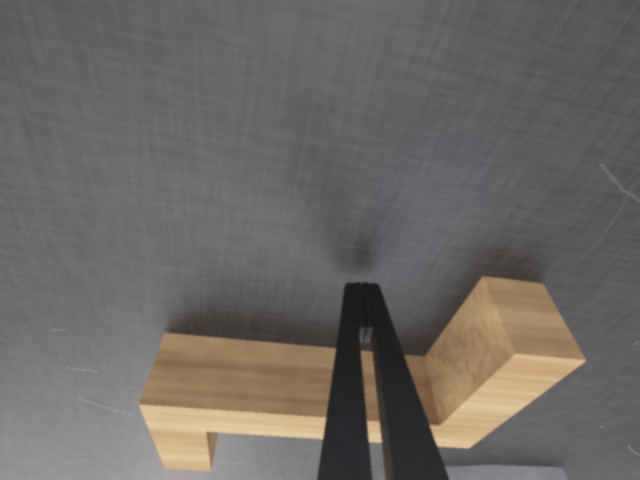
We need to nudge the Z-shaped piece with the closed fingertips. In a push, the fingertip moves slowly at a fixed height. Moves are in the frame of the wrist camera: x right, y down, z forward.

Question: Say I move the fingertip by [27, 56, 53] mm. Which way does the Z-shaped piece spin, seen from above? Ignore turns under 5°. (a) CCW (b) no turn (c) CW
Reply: c

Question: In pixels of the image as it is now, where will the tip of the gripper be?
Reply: [409, 400]

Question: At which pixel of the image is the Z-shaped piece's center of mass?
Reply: [321, 392]

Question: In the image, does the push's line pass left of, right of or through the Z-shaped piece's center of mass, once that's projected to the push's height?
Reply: Right of it
